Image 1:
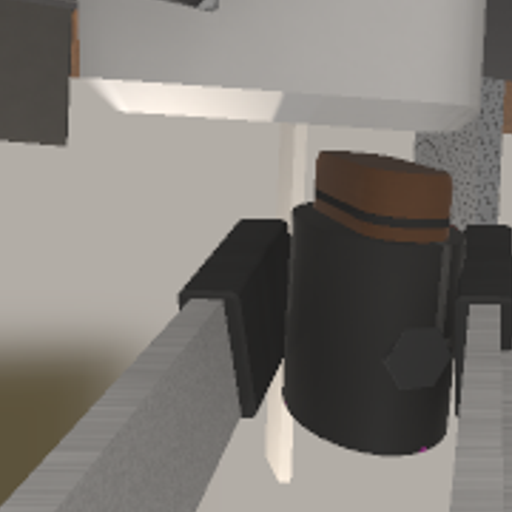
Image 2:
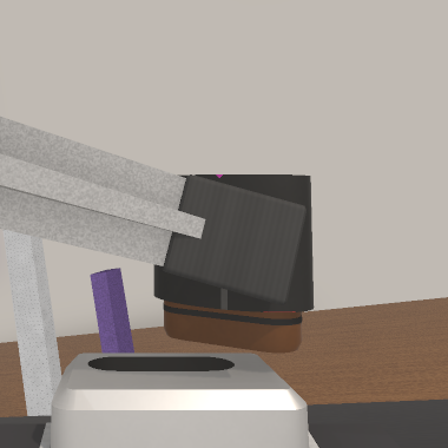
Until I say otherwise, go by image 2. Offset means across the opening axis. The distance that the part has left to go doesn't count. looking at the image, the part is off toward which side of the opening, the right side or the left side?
the right side
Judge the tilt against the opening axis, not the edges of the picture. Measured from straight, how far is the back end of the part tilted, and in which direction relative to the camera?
3°, toward the camera
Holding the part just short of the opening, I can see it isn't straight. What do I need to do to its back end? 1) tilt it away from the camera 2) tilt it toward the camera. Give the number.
1
